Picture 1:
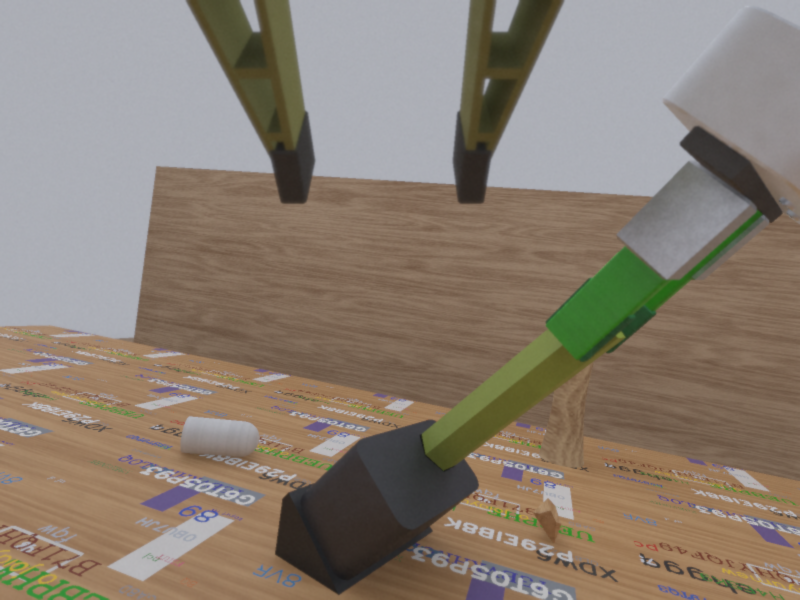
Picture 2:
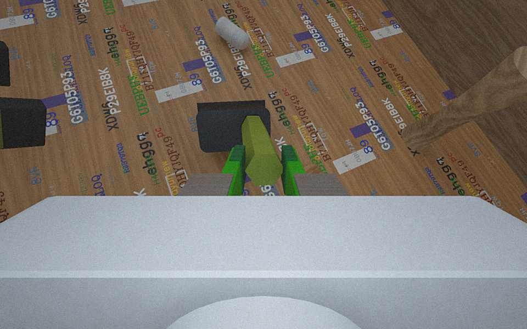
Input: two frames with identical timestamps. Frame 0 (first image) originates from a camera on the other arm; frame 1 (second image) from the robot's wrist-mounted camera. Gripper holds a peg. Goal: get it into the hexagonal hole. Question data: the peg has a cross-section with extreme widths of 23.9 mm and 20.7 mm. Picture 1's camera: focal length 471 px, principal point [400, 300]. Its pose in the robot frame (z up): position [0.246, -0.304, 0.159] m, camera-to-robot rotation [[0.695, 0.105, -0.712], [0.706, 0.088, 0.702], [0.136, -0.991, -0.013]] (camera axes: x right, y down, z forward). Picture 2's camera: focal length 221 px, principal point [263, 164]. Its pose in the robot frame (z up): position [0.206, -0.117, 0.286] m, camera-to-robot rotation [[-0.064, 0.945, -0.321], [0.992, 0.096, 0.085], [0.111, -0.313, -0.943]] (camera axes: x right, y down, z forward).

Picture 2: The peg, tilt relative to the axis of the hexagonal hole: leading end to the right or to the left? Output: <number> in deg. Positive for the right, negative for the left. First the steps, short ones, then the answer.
Leading end at [253, 125]
50 mm back along its center line: [257, 140]
If it were straight, that would be at [260, 138]
The difference has a component of 3.5 px to the left
At about 1.2 px/mm, that's 3.5 / 1.2 = 2.9 mm
Its rear end leans asin(2.9 / 50) = 3° that way, so its leading end points to the right
Answer: +3
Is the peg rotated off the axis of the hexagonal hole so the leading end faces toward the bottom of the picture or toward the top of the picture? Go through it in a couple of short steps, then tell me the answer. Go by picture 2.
Leading end at [253, 125]
50 mm back along its center line: [257, 140]
If it were straight, that would be at [260, 138]
The difference has a component of 2.6 px toward the bottom of the picture
At about 1.17 px/mm, that's 2.6 / 1.17 = 2.2 mm
Its rear end leans asin(2.2 / 50) = 3° that way, so its leading end points toward the top of the picture
Answer: up
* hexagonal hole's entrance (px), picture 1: [437, 450]
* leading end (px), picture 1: [438, 449]
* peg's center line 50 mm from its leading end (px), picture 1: [508, 394]
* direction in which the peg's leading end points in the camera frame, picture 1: [-0.62, 0.66, 0.44]
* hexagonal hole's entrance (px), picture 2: [252, 125]
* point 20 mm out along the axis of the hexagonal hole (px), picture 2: [255, 129]
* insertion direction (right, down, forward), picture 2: [-0.17, -0.37, 0.92]
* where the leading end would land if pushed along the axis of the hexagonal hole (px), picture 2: [252, 125]
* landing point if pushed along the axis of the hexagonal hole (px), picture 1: [437, 450]
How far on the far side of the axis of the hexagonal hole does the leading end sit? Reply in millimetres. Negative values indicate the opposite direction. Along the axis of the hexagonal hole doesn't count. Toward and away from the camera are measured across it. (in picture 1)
+0.1
